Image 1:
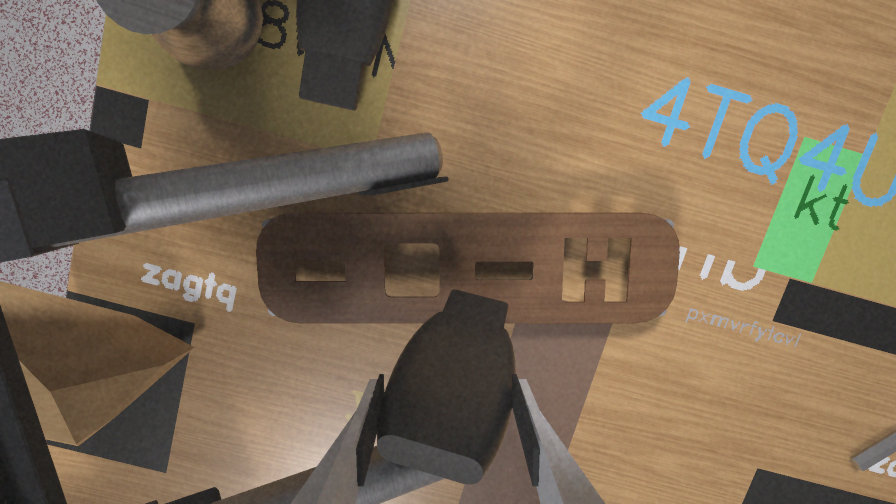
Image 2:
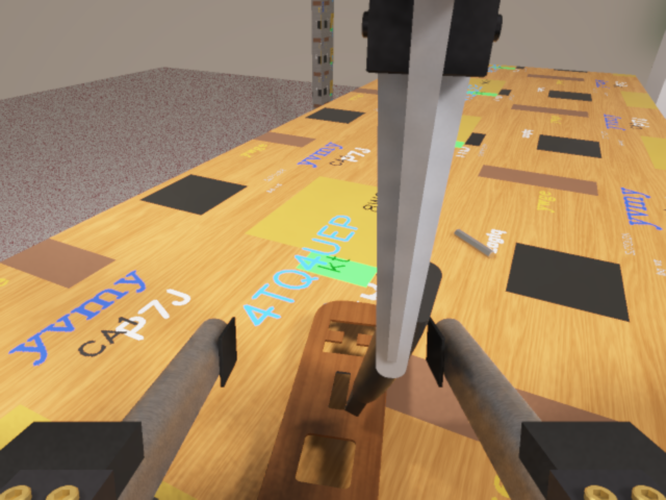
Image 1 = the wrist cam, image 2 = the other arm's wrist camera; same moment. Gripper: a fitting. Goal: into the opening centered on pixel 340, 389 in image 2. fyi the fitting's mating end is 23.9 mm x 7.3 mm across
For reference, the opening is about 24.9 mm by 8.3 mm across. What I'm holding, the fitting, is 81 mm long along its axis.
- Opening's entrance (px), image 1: (504, 270)
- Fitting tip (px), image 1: (478, 302)
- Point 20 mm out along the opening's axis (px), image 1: (509, 282)
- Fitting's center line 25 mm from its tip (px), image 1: (467, 338)
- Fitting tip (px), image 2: (358, 392)
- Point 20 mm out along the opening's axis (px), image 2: (340, 361)
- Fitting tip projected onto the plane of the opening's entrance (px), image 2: (357, 410)
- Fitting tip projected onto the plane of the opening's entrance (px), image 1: (477, 294)
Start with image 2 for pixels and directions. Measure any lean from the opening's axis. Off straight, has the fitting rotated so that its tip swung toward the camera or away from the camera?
Away from the camera
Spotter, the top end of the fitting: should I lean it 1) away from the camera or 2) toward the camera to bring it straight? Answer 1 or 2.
1
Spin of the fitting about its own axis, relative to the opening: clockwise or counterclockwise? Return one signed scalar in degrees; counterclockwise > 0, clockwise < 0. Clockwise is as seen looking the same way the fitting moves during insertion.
-11
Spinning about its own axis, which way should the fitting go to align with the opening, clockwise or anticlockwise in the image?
It should go anticlockwise.
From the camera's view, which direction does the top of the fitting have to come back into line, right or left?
Left
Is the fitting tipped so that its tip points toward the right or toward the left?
Its tip points toward the left.
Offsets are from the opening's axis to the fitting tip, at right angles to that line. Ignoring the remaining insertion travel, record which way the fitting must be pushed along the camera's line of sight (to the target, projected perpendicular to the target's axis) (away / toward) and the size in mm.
Away, 12 mm
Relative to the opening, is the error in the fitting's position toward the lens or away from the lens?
Toward the lens
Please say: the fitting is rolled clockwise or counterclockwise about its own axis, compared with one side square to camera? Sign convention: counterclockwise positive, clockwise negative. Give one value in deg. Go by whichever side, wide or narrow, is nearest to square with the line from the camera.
9
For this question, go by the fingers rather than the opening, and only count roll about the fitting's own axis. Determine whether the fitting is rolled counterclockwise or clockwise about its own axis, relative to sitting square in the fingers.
Clockwise
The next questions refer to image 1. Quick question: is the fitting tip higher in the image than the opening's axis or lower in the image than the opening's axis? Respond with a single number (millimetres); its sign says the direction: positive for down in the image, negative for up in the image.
10
